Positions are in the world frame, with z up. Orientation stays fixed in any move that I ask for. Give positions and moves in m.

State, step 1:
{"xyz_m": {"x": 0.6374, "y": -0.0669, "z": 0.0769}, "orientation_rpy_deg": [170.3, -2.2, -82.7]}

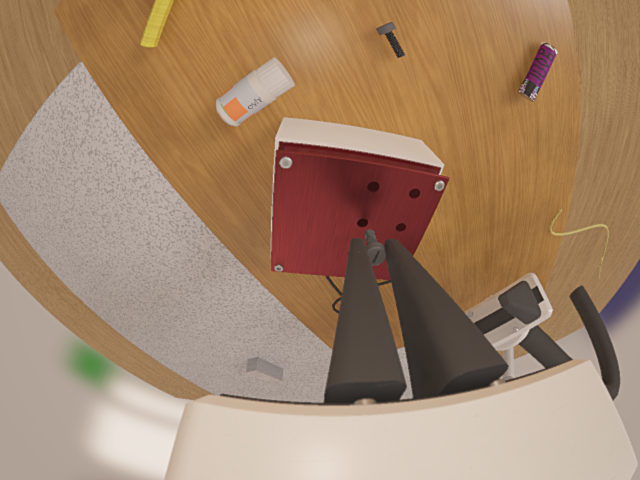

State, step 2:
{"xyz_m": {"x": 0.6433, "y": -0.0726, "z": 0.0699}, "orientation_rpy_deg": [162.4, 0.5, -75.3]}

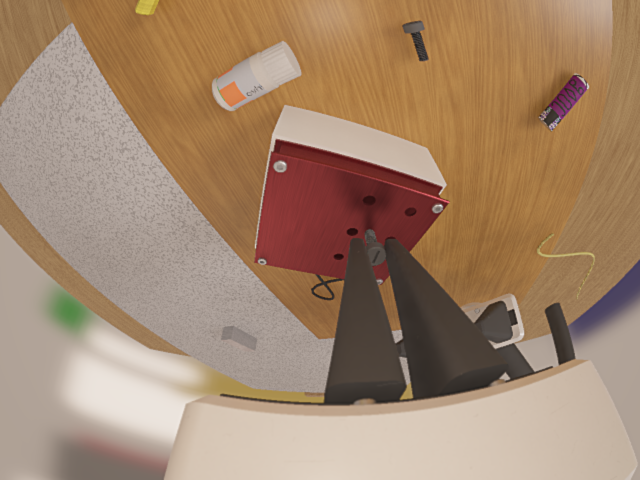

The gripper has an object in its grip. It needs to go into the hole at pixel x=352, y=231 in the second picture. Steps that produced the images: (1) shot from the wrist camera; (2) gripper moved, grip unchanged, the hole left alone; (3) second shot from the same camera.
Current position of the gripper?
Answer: {"x": 0.6433, "y": -0.0726, "z": 0.0699}
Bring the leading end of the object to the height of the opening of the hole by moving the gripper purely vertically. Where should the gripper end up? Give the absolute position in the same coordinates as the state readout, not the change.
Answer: {"x": 0.6433, "y": -0.0726, "z": 0.0689}
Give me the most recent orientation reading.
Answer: [162.4, 0.5, -75.3]
